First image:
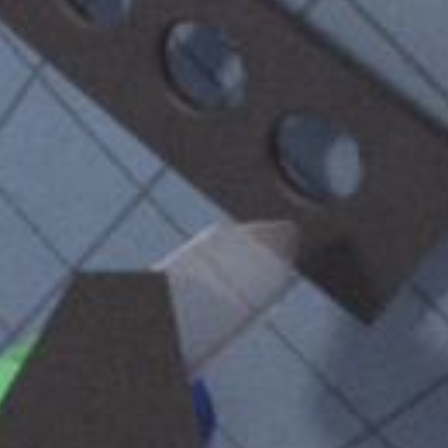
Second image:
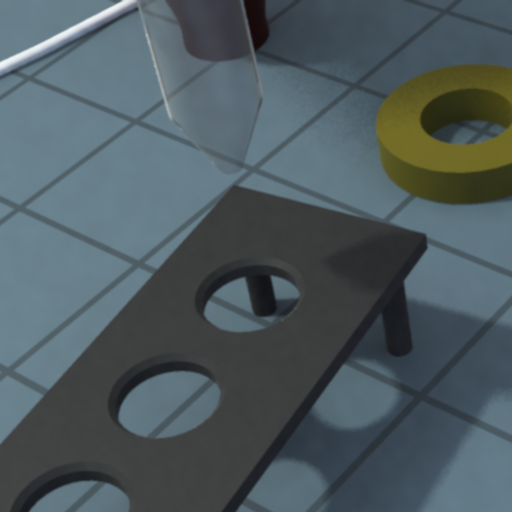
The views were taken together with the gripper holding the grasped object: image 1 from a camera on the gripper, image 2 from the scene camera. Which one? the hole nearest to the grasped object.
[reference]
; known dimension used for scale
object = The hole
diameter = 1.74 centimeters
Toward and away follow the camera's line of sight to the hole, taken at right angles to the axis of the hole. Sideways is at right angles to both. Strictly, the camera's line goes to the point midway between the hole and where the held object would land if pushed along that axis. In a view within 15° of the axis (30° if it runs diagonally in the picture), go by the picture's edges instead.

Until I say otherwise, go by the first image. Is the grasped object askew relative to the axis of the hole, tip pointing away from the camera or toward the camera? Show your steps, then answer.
If it were straight, the grasped object would be seen about 41° from end-on
It's seen about 43° from end-on
Its back end leans 43 - 41 = 2° away from the camera, so its tip points toward the camera
=> toward

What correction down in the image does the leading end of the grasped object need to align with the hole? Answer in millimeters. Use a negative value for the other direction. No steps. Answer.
-6.1

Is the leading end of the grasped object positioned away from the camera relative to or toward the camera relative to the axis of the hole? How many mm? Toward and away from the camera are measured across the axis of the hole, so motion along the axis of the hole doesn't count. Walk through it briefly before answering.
The first image: tip at (290, 231), hole at (312, 161)
The second image: tip at (231, 166), hole at (249, 293)
Let g be the gap along the axis, d the offset away from the first image's camera, and s the offset downward in the first image
s ≈ 6.1 mm
In the first image it looks 9.7 mm out along the axis: 0.62 g + 0.78 d - 0.02 s = 9.7
In the second image it looks 21.7 mm out along the axis: 0.75 g - 0.51 d + 0.41 s = 21.7
Solving: g = 22.2 mm, d = -5.0 mm
=> toward, 5.0 mm

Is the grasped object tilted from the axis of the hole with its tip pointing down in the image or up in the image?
down
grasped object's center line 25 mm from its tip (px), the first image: (195, 306)
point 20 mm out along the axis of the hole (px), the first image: (253, 213)
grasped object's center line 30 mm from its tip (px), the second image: (195, 22)
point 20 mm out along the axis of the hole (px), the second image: (229, 205)
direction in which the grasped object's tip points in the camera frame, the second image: [0.09, 0.70, 0.71]
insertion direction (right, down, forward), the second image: [0.09, 0.74, 0.66]
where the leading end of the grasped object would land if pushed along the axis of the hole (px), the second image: (252, 264)
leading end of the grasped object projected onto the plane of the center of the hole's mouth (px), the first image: (353, 172)
